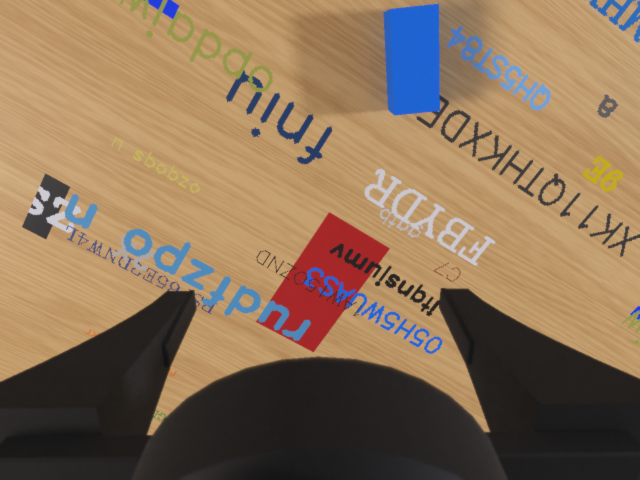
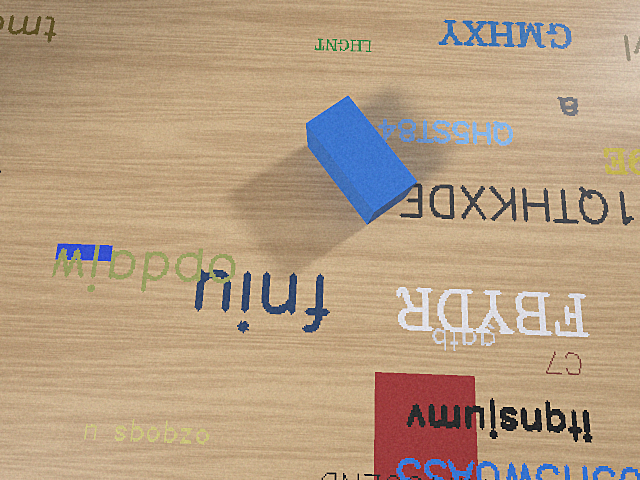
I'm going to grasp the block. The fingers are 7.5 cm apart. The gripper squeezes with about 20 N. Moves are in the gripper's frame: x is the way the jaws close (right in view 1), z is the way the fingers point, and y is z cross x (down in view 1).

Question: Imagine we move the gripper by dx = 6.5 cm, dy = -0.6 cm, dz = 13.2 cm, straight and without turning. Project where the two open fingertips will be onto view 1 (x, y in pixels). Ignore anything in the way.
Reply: (365, 174) and (500, 173)

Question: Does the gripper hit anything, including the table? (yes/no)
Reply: no

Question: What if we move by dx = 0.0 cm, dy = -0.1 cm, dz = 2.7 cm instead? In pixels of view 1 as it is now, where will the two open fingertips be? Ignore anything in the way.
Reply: (212, 260) and (422, 258)

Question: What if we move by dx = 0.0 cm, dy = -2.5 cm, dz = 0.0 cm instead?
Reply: (187, 221) and (446, 220)

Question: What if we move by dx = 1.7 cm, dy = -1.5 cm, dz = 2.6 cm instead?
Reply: (259, 225) and (475, 223)

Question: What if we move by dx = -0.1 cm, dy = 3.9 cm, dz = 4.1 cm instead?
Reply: (224, 335) and (405, 333)

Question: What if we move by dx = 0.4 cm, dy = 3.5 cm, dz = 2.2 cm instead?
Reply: (229, 353) and (429, 351)

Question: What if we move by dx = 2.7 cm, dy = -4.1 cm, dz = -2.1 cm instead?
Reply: (270, 187) and (586, 185)
